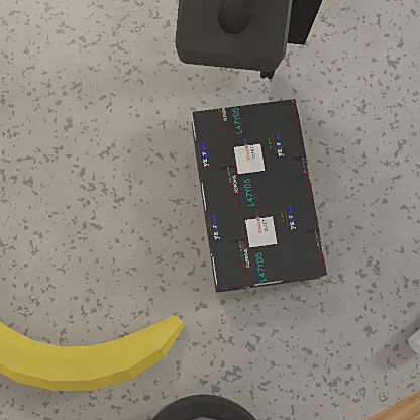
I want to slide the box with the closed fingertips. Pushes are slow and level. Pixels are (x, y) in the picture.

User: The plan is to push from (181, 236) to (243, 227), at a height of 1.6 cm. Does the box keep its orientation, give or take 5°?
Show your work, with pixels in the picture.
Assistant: In the picture, it goes mostly right.
The center of mass is at (255, 196).
The push's line passes below the center of mass.
Pushing right, below the center of mass, turns it counterclockwise.
Answer: No.
